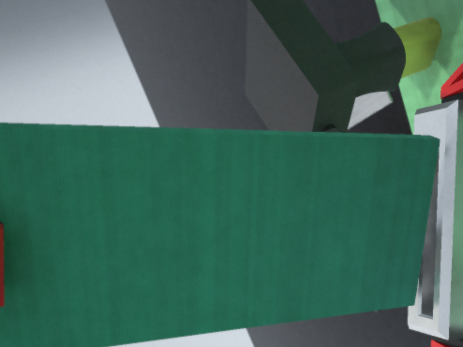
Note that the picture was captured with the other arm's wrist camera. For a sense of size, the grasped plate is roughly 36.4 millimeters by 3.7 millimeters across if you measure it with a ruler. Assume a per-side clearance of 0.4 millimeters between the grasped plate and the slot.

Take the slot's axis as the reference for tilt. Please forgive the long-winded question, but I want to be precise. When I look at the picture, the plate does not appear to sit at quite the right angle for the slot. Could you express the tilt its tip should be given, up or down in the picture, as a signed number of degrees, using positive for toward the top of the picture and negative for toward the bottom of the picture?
-4°

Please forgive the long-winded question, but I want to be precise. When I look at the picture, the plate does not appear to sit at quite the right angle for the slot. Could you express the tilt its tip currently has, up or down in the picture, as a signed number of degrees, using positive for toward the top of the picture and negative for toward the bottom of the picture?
+4°

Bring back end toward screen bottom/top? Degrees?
Toward screen top, 4°

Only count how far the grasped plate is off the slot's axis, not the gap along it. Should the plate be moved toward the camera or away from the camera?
away from the camera

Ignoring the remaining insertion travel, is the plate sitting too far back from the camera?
No.

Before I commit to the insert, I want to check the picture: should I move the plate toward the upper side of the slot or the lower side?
Move it toward the lower side in the picture.

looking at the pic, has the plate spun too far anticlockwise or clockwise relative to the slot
clockwise

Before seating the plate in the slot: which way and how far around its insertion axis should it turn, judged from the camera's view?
counterclockwise 17°

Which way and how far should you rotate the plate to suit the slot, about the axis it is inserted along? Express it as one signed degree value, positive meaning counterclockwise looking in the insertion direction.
+17°

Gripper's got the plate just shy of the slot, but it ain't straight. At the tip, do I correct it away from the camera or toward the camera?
Away

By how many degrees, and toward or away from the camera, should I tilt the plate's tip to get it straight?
2 degrees, away from the camera.
